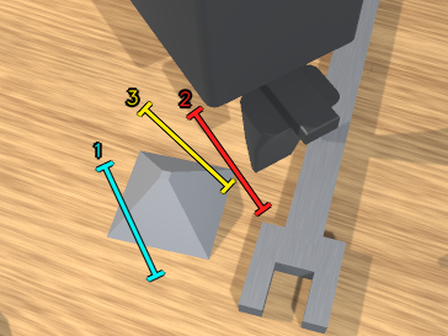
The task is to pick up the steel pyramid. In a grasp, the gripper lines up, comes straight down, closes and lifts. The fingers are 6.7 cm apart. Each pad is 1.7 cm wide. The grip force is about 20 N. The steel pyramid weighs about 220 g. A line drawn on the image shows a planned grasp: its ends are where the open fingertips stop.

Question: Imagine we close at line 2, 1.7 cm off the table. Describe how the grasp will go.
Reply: The fingers miss it, and close on air.
